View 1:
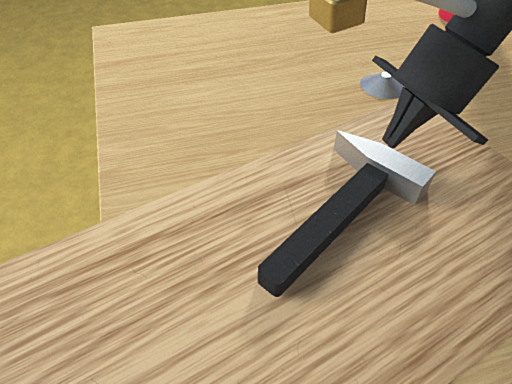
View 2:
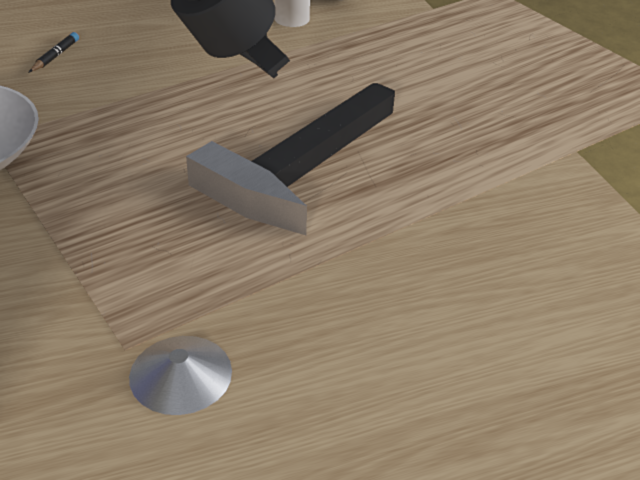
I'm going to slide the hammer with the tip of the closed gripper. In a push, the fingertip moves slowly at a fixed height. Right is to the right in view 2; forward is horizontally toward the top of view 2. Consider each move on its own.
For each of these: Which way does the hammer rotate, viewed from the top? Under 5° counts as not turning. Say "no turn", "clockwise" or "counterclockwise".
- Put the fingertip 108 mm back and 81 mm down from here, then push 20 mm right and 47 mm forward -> counterclockwise
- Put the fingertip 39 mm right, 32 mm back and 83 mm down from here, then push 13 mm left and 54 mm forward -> counterclockwise
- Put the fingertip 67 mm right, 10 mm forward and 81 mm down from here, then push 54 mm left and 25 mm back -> counterclockwise
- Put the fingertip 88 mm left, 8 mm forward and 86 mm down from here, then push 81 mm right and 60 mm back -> no turn
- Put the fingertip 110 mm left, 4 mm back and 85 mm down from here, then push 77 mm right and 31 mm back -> no turn
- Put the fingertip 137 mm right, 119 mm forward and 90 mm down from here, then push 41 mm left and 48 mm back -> no turn
